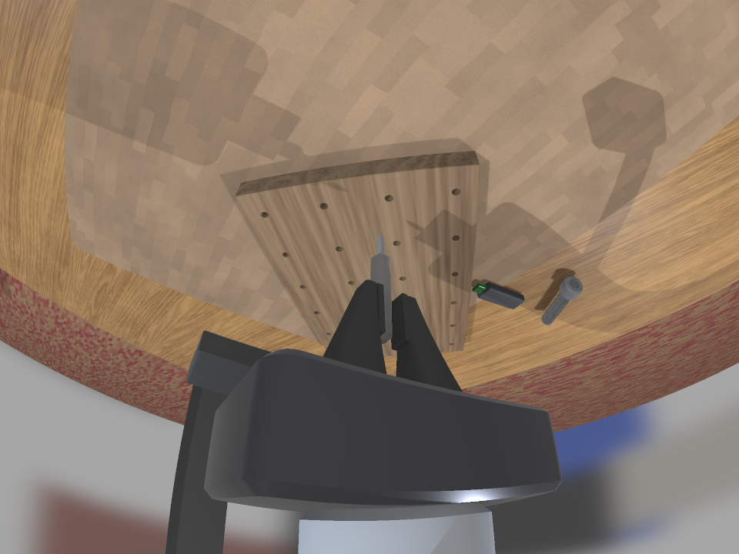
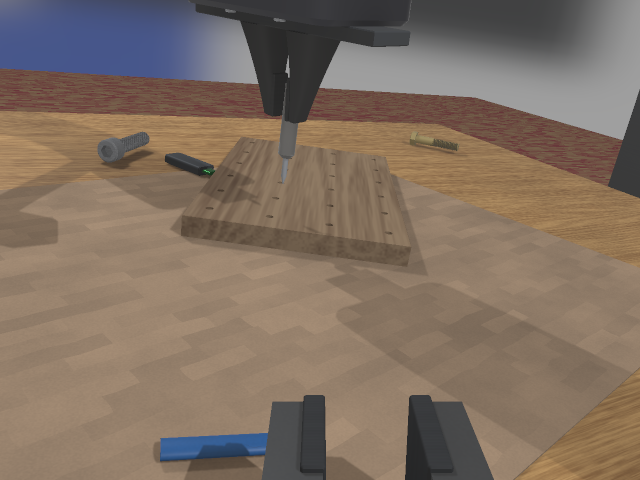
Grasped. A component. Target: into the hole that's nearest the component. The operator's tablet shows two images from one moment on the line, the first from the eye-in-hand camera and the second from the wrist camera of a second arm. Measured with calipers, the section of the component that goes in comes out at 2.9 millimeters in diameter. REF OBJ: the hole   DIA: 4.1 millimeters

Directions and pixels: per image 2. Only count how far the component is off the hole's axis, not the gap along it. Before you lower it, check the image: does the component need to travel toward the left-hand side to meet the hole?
Yes

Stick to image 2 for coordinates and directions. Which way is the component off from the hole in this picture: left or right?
right

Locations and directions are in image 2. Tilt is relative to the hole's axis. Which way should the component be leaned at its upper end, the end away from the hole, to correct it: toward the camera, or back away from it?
Toward the camera

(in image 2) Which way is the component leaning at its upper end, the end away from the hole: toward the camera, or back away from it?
Back away from it

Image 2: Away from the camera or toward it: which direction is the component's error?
Away from the camera.
